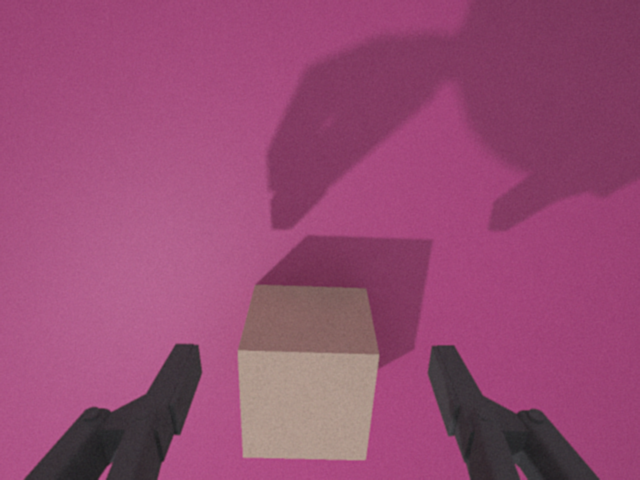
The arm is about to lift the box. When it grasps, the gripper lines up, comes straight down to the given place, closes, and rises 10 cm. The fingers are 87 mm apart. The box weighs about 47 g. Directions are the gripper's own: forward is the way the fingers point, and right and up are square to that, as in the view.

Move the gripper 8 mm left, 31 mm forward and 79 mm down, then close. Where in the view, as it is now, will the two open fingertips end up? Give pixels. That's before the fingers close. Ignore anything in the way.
(216, 436) and (381, 437)

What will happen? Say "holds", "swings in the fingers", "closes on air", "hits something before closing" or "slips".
closes on air

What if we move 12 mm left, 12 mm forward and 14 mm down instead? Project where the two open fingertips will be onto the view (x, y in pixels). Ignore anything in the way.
(183, 364) and (390, 366)

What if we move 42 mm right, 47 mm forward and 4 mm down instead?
(312, 299) and (490, 300)

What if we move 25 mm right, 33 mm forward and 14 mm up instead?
(274, 281) and (472, 283)

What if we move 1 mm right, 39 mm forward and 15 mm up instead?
(222, 273) and (415, 275)

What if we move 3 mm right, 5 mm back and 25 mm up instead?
(199, 309) and (450, 311)

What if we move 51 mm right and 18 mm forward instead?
(334, 330) and (540, 331)

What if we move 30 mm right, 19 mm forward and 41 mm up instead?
(281, 239) and (508, 241)
